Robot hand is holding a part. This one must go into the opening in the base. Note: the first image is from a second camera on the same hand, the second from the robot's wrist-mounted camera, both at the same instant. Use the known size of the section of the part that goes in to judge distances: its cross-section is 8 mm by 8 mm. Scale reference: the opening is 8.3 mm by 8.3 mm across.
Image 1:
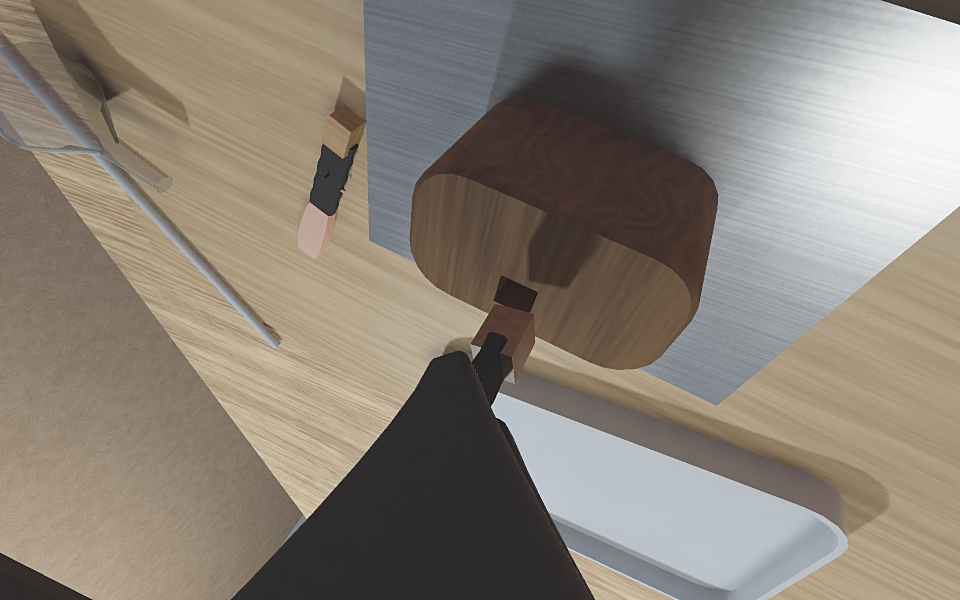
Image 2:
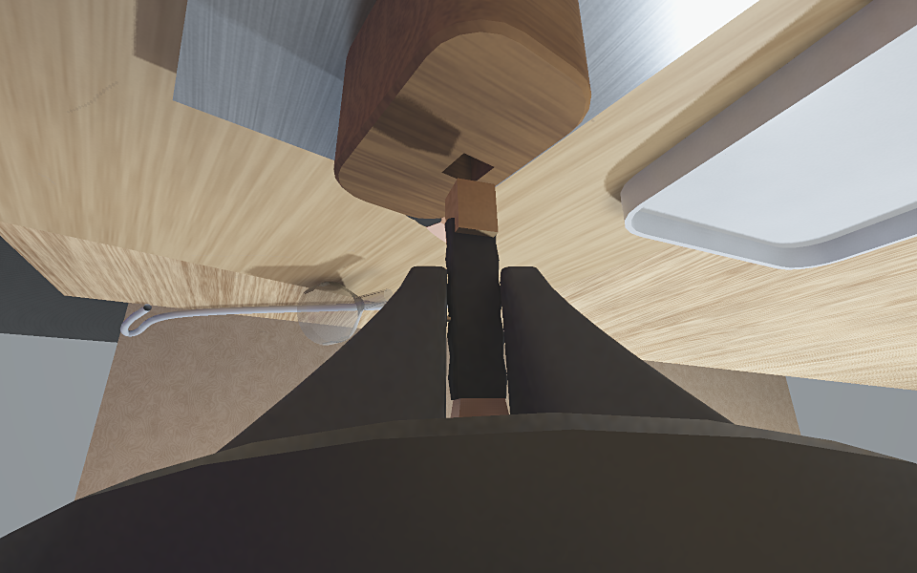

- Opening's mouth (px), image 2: (467, 169)
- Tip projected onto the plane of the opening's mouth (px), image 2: (468, 159)
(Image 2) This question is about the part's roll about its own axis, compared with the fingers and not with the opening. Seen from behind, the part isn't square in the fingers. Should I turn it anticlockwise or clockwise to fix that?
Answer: anticlockwise
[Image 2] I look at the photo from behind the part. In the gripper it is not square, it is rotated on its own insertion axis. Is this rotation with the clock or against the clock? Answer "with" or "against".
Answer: with
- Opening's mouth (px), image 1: (514, 296)
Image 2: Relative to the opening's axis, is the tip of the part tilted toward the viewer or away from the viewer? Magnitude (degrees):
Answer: 1° toward
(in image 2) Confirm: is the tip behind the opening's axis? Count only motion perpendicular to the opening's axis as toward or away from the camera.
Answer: No
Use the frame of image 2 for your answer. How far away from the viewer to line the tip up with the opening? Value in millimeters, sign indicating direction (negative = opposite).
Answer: 3.5
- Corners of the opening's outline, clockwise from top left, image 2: (441, 172), (463, 152), (494, 167), (471, 184)
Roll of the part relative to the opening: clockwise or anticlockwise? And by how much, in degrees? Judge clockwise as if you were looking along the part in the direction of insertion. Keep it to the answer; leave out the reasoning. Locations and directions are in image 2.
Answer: 17° anticlockwise
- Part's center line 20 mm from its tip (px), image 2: (473, 283)
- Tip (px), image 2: (469, 191)
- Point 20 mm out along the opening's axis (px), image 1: (473, 368)
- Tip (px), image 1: (515, 322)
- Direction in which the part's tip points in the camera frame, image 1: [0.43, -0.67, 0.60]
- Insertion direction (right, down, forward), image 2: [0.00, -0.94, 0.35]
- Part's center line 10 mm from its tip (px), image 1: (494, 361)
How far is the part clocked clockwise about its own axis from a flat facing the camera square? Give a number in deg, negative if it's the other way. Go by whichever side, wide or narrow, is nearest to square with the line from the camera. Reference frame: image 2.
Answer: 22
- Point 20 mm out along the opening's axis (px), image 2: (468, 253)
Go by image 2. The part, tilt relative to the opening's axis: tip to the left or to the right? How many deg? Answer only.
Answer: 2° left
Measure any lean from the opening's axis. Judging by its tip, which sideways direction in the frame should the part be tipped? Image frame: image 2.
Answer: Right
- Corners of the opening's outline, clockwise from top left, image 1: (501, 274), (538, 292), (528, 317), (493, 300)
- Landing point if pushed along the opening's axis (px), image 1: (530, 296)
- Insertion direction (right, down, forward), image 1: [0.42, -0.65, 0.63]
